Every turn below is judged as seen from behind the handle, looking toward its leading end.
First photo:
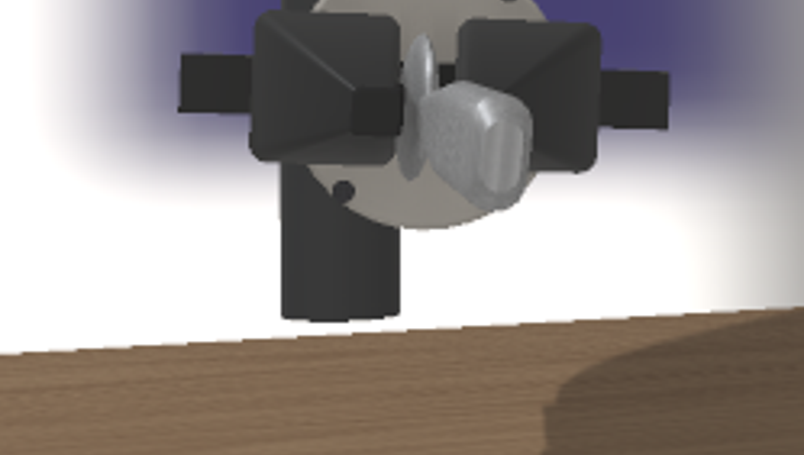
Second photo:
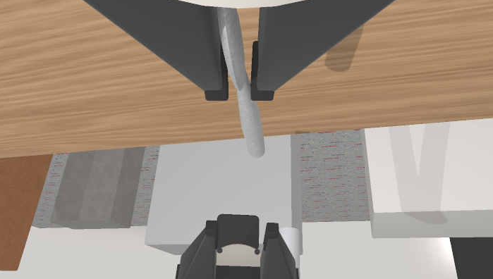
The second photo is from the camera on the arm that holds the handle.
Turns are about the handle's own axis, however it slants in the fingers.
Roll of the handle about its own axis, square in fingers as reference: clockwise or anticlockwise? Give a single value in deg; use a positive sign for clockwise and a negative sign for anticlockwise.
-4
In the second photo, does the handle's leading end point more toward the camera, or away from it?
Away
